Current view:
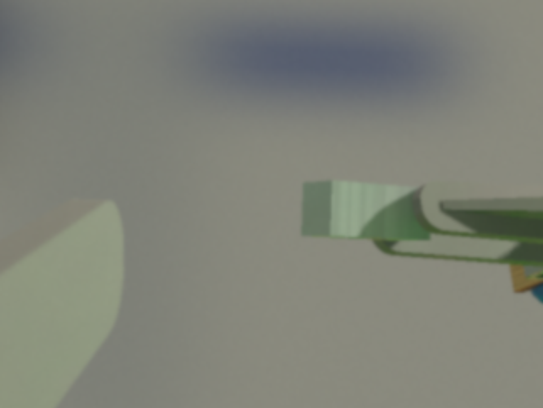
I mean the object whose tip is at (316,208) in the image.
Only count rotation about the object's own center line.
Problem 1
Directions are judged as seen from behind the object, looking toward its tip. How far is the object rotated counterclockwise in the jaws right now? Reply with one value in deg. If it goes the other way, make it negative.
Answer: 16
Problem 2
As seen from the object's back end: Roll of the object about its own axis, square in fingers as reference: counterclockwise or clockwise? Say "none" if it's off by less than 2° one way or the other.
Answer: counterclockwise
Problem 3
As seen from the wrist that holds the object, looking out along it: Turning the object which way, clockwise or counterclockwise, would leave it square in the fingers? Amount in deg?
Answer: clockwise, 16°
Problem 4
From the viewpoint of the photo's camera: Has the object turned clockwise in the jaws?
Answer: yes
